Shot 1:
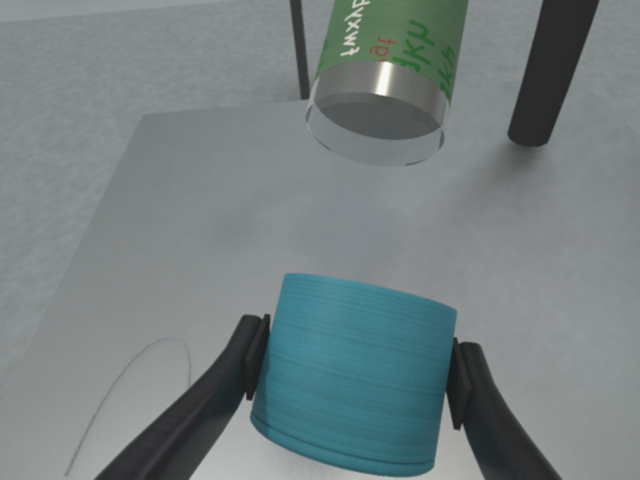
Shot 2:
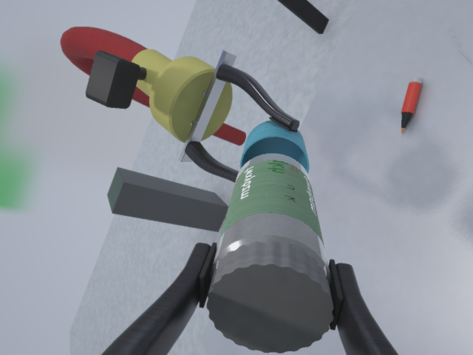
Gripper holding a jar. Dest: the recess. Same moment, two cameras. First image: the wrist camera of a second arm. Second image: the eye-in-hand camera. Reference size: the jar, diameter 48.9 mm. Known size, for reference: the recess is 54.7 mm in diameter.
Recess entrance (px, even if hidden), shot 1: (368, 294)
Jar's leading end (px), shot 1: (371, 138)
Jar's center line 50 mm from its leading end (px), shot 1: (397, 19)
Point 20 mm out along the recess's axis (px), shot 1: (379, 237)
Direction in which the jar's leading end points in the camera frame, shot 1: [-0.22, 0.95, -0.21]
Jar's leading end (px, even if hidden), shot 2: (272, 186)
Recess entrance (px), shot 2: (274, 168)
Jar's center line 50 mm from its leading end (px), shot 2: (271, 232)
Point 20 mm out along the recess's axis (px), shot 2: (273, 179)
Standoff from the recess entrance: 53.1 mm
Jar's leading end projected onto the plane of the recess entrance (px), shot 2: (273, 155)
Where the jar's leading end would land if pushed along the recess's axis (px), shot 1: (339, 286)

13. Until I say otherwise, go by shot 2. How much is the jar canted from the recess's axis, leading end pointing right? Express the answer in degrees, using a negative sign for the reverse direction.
0

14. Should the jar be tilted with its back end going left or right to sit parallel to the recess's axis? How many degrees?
0 degrees

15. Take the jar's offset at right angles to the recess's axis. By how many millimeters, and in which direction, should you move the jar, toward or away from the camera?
11.0 mm away from the camera

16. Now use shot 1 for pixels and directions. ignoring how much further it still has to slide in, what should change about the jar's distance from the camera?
make it farther

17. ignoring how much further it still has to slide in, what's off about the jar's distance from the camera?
it's too close
